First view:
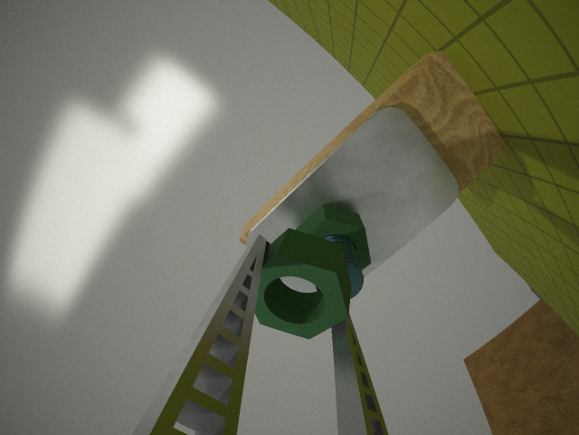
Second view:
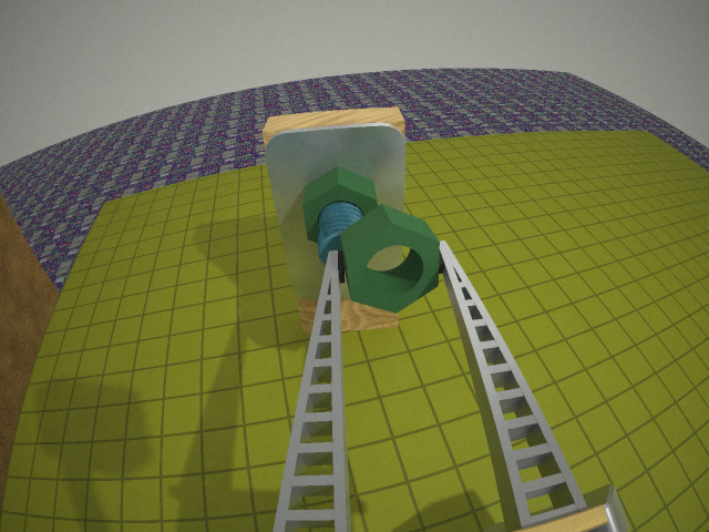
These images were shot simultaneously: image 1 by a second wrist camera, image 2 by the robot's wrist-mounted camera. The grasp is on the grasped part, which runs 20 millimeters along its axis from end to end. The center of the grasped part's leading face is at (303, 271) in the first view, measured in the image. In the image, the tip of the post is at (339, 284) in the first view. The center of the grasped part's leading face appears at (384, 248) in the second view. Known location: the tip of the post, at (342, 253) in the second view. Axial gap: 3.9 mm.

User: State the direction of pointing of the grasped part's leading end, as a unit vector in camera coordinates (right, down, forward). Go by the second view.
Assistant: [-0.14, -0.52, 0.84]

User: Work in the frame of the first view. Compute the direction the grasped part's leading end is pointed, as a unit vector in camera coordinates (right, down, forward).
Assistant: [0.22, -0.44, 0.87]

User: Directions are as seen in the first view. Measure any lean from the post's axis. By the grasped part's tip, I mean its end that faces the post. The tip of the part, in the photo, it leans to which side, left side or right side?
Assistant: right

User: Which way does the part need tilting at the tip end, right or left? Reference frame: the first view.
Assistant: Left

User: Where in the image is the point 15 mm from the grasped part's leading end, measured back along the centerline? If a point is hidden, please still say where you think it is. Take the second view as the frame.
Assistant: (391, 265)

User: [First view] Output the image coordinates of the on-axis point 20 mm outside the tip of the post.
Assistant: (344, 312)

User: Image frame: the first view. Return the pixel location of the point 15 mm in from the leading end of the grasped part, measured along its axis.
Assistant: (297, 292)

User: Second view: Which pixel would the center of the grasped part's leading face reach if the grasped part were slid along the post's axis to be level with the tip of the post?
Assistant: (383, 242)

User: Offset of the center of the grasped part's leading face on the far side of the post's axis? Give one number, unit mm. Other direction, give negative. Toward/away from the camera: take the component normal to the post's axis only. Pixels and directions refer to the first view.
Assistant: -12.2

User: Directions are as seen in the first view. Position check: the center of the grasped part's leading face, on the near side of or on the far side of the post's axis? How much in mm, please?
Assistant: 12.2 mm to the near side

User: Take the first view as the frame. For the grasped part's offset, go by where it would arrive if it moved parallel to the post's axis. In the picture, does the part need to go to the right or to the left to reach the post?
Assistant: It needs to go to the right.

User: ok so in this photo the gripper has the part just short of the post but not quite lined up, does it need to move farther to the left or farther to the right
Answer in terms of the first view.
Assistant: farther to the right

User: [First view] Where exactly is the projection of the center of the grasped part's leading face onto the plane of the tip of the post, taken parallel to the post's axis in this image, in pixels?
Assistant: (303, 266)

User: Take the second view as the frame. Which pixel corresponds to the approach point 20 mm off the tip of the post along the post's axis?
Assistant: (343, 283)

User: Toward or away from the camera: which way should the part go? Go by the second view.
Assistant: Away from the camera

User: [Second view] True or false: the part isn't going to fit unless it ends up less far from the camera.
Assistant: False
